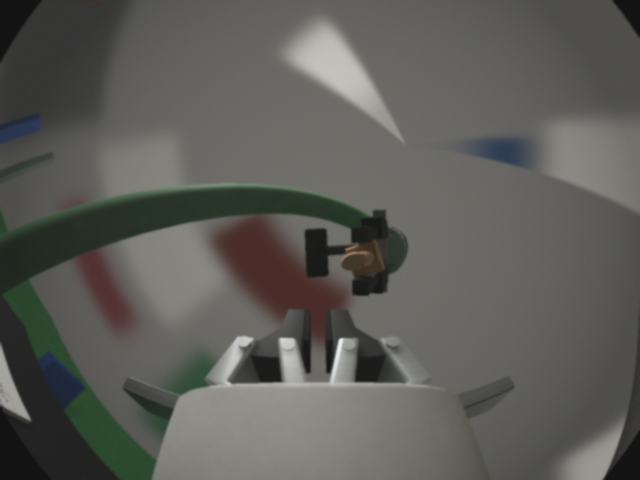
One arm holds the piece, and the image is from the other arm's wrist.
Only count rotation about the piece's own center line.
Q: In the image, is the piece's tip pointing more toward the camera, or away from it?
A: toward
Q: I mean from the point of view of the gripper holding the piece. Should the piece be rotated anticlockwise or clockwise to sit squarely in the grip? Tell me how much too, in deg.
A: anticlockwise, 17.2°
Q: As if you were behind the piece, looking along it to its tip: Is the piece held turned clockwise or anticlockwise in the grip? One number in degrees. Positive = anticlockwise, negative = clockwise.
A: -17.2
